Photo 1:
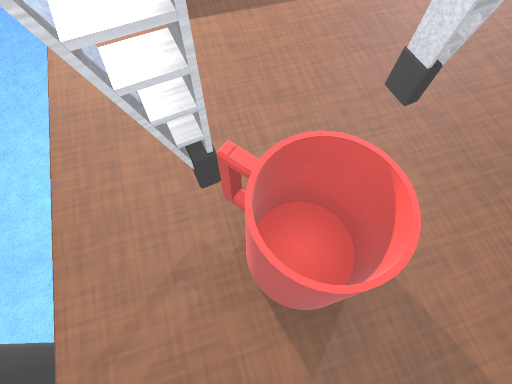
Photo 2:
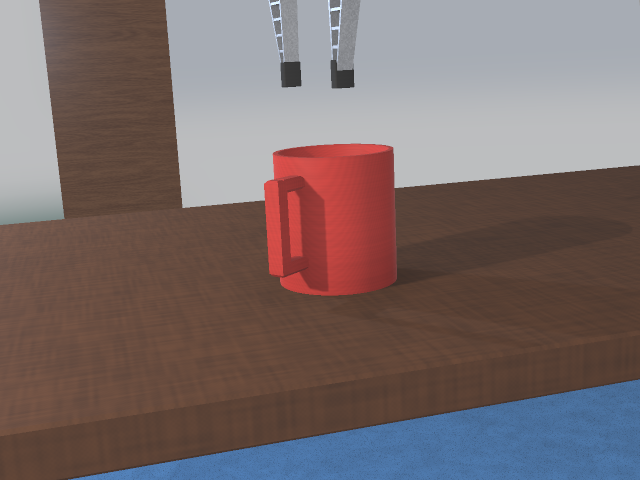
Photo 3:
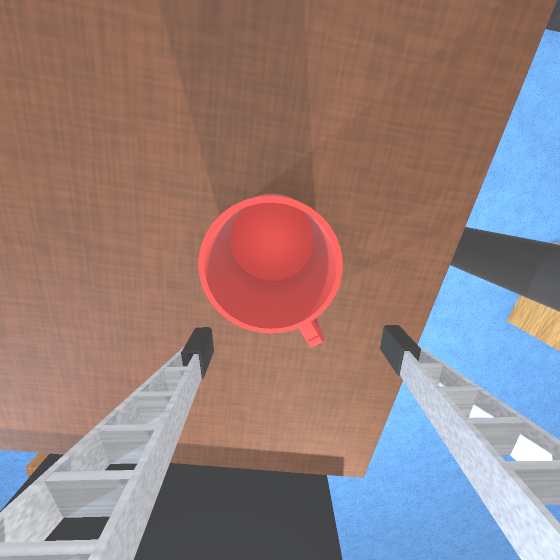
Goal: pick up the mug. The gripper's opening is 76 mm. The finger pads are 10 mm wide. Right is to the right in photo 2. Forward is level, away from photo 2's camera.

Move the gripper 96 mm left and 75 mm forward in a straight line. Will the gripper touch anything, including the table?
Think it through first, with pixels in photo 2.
Path of the gripper's tip: [315, 87] to [191, 90]
Height above the table: 140 mm to 140 mm
Nothing is in the way.
Answer: No
